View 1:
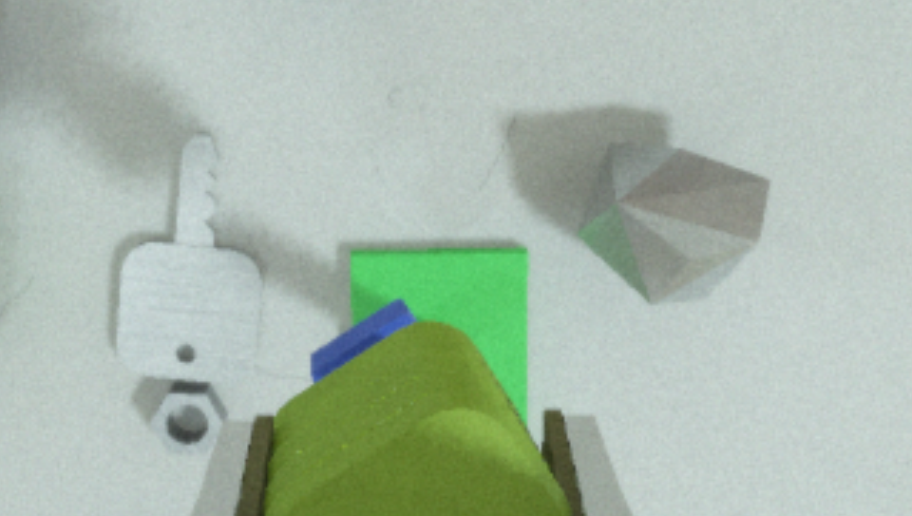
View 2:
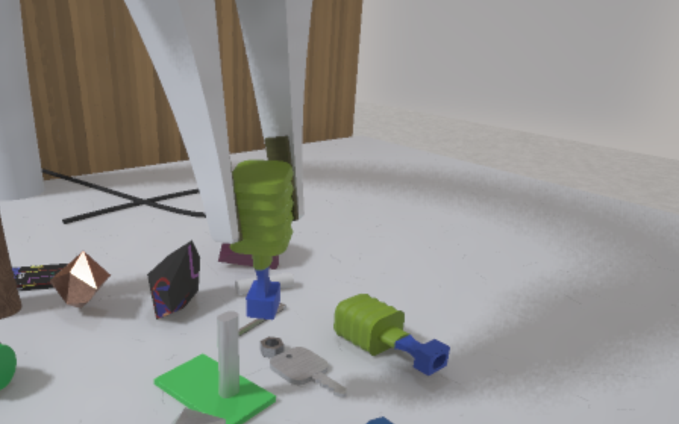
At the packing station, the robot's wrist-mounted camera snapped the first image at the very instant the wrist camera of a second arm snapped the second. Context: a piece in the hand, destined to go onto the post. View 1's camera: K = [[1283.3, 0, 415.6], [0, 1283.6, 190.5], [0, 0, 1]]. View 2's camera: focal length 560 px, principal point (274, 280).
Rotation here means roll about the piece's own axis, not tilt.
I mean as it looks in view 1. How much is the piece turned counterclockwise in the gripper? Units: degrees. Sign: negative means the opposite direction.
31
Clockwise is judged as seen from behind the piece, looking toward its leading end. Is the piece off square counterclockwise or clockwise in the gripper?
Counterclockwise
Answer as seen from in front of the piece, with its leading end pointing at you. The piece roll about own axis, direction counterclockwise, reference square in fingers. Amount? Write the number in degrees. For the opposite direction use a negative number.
-31
